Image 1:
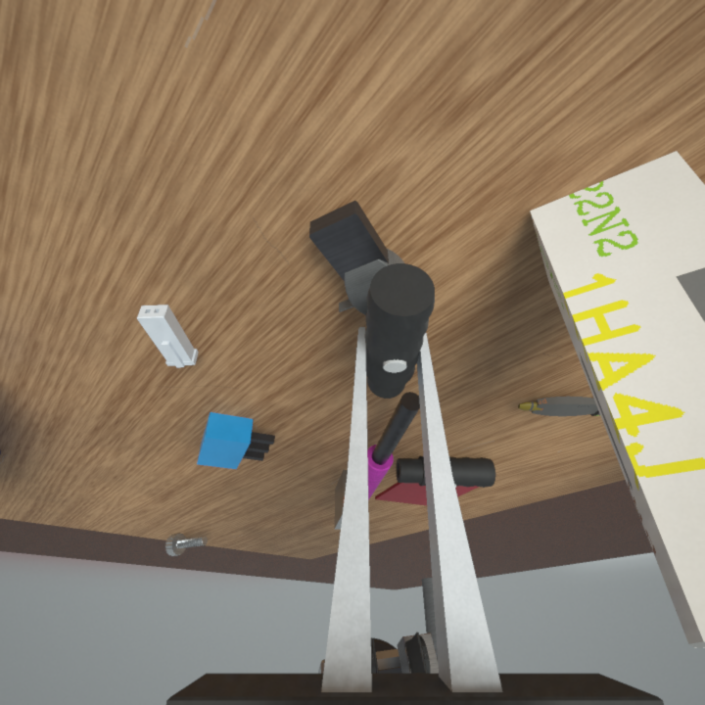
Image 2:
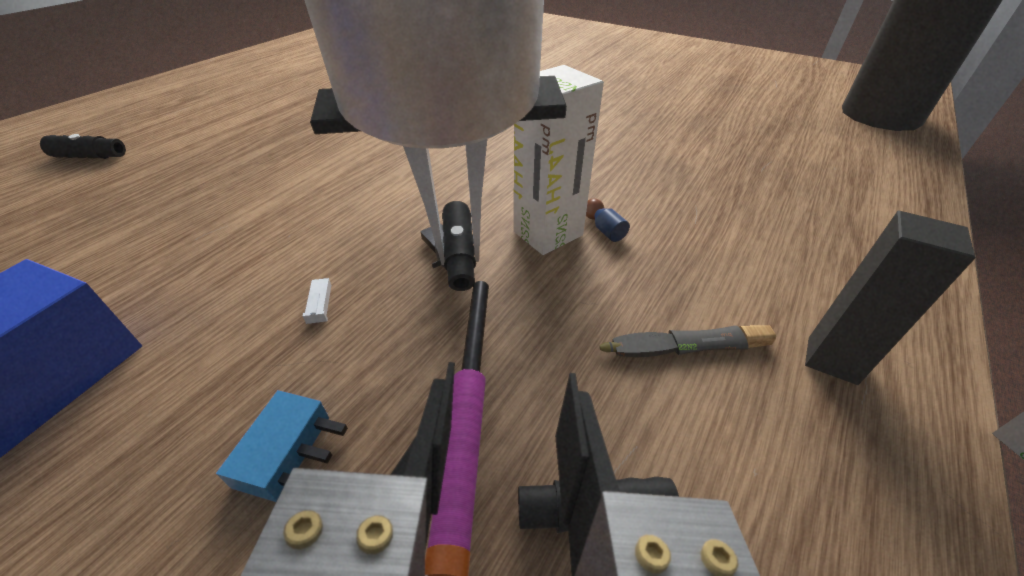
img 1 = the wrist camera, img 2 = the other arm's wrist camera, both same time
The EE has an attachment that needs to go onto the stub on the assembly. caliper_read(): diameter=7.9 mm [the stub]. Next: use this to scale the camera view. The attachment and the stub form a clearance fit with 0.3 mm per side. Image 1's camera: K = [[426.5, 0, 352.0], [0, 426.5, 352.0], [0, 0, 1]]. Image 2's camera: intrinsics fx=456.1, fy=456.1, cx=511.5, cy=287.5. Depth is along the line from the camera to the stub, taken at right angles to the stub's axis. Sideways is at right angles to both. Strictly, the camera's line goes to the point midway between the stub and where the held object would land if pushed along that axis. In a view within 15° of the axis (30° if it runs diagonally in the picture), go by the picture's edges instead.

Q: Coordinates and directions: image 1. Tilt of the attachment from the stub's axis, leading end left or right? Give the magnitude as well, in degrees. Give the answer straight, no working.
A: 5° right

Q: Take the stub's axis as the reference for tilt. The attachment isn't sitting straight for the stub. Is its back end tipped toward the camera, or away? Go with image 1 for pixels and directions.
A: Toward

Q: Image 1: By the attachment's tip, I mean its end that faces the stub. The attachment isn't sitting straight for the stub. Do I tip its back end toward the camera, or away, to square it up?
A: Away
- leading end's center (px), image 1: [386, 380]
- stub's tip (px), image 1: [411, 401]
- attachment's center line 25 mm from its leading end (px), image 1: [392, 347]
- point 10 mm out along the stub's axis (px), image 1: [419, 387]
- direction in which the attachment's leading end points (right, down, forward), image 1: [0.00, 0.46, 0.89]
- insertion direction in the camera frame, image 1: [-0.16, 0.57, 0.80]
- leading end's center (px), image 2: [461, 283]
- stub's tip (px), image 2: [481, 286]
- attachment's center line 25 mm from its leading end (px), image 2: [459, 248]
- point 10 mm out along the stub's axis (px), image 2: [482, 273]
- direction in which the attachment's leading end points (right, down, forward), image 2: [0.13, 0.78, -0.62]
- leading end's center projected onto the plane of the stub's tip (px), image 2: [460, 291]
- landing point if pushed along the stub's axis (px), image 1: [382, 389]

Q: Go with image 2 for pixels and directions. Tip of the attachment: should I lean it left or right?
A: Left.

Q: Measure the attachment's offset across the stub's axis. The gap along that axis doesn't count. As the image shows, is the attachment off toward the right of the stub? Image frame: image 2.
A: No

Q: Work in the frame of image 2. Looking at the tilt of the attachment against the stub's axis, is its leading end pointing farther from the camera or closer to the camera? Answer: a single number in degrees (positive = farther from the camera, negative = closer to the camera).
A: 6

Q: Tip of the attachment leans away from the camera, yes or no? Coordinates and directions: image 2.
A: Yes
